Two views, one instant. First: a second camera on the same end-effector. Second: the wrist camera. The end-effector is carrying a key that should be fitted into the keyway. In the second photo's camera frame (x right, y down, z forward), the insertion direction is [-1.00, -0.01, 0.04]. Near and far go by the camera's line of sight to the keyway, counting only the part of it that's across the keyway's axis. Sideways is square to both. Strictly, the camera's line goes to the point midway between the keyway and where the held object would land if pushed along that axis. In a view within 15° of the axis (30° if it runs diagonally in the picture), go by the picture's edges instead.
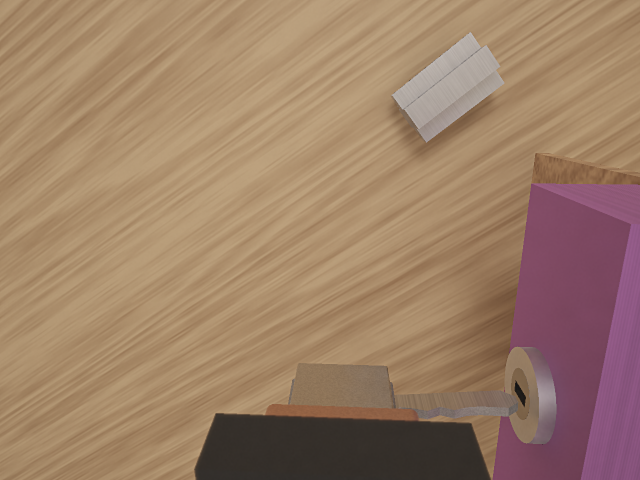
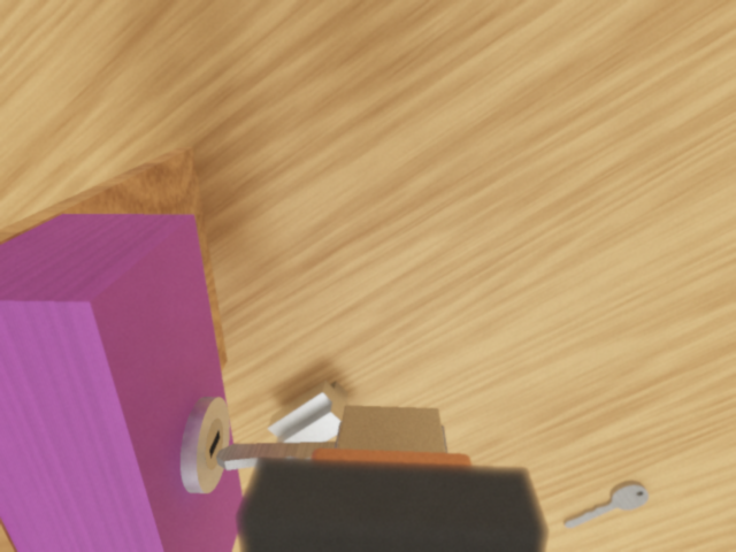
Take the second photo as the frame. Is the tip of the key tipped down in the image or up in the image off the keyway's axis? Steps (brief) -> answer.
Tip at [218, 457]
20 mm back along its center line: [293, 456]
If it were straight, that would be at [294, 459]
The difference has a component of 3.9 px up in the image
At about 4.15 px/mm, that's 3.9 / 4.15 = 0.9 mm
Its back end leans asin(0.9 / 20) = 3° that way, so its tip points down in the image
Answer: Down

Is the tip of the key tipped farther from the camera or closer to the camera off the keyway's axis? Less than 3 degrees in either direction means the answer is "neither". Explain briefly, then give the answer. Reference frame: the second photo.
Tip at [218, 457]
20 mm back along its center line: [293, 456]
If it were straight, that would be at [294, 459]
The difference has a component of 1.1 px closer to the camera
At about 0.7 px/mm, that's 1.1 / 0.7 = 1.6 mm
Its back end leans asin(1.6 / 20) = 5° that way, so its tip points farther from the camera
Answer: Farther

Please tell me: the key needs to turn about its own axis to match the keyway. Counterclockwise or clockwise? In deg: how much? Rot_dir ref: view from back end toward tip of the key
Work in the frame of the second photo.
Counterclockwise, 5 degrees

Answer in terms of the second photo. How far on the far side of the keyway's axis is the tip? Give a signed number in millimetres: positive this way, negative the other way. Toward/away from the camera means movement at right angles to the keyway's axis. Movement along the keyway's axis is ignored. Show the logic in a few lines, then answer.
The second photo: tip at [218, 457], keyway at [214, 443]
The first photo: tip at [516, 403], keyway at [520, 393]
Let g be the gap along the axis, d the offset away from the second photo's camera, and s the offset downward in the second photo
s ≈ 3.5 mm
In the second photo it looks 1.4 mm out along the axis: 0.95 g + 0.33 d = 1.4
In the first photo it looks 2.5 mm across the axis (down is positive): -0.99 d - 0.17 s = 2.5
Solving: g = 2.6 mm, d = -3.1 mm
Answer: -3.1
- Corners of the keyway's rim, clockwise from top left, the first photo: [515, 379], [526, 397], [524, 407], [514, 390]
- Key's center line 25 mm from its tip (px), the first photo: [418, 407]
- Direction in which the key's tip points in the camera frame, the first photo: [0.99, -0.07, -0.07]
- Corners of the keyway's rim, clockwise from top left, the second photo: [218, 428], [220, 437], [210, 459], [208, 450]
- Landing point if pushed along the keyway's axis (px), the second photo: [208, 457]
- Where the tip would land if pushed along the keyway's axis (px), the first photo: [526, 404]
